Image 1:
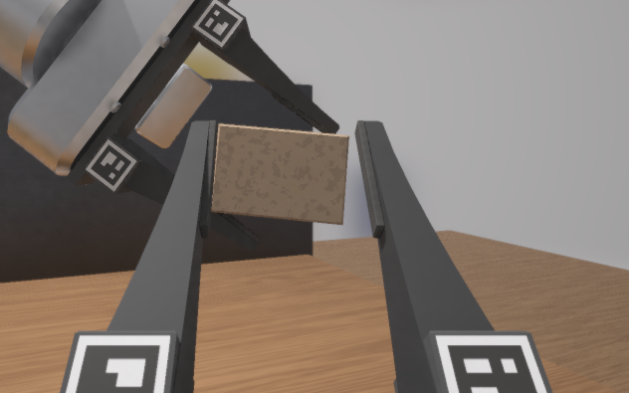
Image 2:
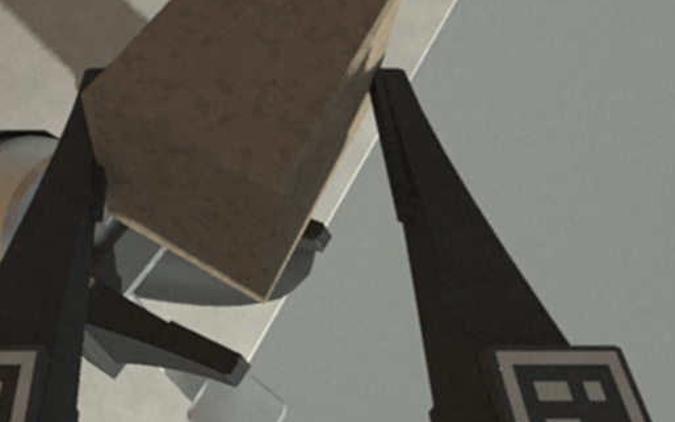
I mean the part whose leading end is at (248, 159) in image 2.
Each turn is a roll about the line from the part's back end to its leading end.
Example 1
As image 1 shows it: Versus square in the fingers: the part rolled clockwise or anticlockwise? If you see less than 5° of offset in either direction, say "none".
Anticlockwise
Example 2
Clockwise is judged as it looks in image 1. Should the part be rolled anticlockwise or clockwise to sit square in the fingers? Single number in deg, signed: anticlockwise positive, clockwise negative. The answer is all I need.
-31
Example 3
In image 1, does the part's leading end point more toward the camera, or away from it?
Toward
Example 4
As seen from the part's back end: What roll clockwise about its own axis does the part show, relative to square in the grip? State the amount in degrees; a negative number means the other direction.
31
